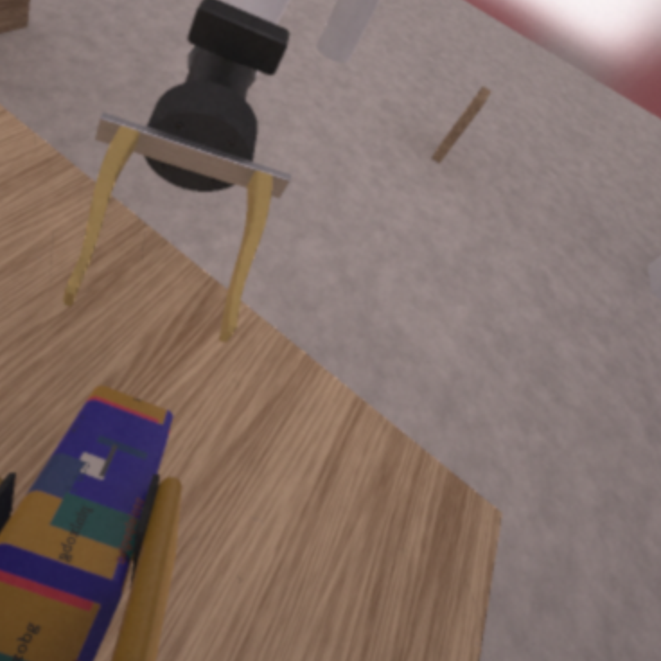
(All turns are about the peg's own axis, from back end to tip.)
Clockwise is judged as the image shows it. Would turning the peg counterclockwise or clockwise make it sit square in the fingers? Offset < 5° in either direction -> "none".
Counterclockwise
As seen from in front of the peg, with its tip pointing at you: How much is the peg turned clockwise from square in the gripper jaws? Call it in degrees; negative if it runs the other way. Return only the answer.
-19.1
